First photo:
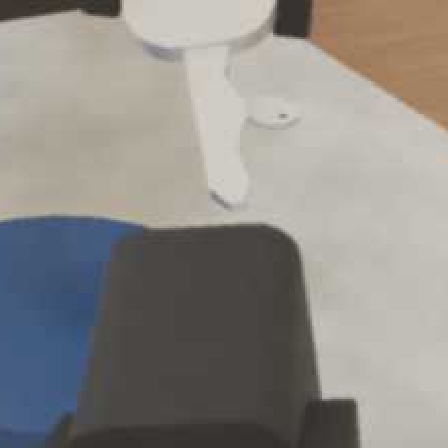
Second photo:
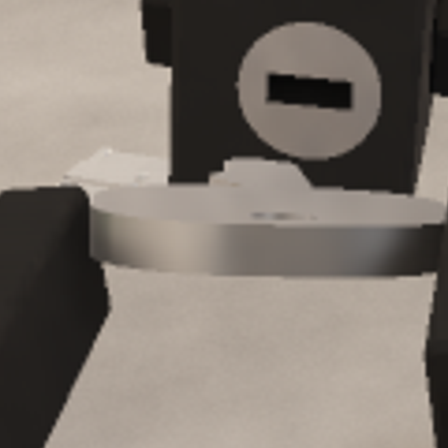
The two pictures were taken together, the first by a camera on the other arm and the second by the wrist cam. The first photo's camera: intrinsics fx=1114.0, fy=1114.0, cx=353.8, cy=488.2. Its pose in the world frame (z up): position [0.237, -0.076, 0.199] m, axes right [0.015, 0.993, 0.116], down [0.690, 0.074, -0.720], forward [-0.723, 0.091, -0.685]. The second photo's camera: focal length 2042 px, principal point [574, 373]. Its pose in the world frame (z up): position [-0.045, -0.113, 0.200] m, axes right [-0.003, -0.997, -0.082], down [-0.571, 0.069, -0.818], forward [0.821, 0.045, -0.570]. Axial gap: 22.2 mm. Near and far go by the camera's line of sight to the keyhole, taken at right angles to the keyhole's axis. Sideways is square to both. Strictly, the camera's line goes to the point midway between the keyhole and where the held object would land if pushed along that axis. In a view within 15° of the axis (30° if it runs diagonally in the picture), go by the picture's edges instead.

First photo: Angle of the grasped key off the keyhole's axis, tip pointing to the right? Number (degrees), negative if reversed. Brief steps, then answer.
Tip at [238, 206]
30 mm back along its center line: [206, 39]
If it were straight, that would be at [251, 85]
The difference has a component of 48.9 px to the left
At about 6.77 px/mm, that's 48.9 / 6.77 = 7.2 mm
Its tail end leans asin(7.2 / 30) = 14° that way, so its tip points to the right
So: 14
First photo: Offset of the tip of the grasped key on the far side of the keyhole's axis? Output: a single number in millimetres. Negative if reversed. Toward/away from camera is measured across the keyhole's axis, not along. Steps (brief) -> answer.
The first photo: tip at [238, 206], keyhole at [209, 324]
The second photo: tip at [248, 171], keyhole at [309, 91]
Let g be the gap along the axis, d the offset away from the first photo's camera, and s the offset to the right in the first photo
s ≈ 2.0 mm
In the first photo it looks 16.2 mm out along the axis: 0.68 g - 0.73 d + 0.01 s = 16.2
In the second photo it looks 7.8 mm out along the axis: 0.36 g + 0.81 d + 0.47 s = 7.8
Solving: g = 22.3 mm, d = -1.4 mm
So: -1.4
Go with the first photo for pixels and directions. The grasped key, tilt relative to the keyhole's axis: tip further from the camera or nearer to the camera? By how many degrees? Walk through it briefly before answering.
Tip at [238, 206]
30 mm back along its center line: [206, 39]
If it were straight, that would be at [251, 85]
The difference has a component of 45.3 px nearer to the camera
At about 6.13 px/mm, that's 45.3 / 6.13 = 7.4 mm
Its tail end leans asin(7.4 / 30) = 14° that way, so its tip points further from the camera
So: 14 degrees further
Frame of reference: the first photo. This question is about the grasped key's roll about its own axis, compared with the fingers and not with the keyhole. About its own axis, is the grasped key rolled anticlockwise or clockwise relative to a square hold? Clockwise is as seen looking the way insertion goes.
clockwise
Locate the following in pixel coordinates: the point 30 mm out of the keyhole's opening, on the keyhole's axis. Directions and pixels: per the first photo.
[227, 178]
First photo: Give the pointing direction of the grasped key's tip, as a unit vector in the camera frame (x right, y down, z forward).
[0.19, 0.91, -0.37]
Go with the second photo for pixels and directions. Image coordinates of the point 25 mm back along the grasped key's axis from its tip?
[263, 204]
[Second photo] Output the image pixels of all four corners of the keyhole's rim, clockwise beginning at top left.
[267, 72], [353, 81], [352, 110], [265, 101]
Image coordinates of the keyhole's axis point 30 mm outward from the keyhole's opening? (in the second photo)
[262, 222]
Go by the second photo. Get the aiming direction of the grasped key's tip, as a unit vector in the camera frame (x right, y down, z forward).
[-0.20, -0.19, 0.96]
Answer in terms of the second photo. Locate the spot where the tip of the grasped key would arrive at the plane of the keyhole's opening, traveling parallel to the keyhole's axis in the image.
[285, 80]
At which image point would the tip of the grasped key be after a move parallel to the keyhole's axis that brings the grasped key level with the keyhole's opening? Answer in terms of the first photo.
[226, 317]
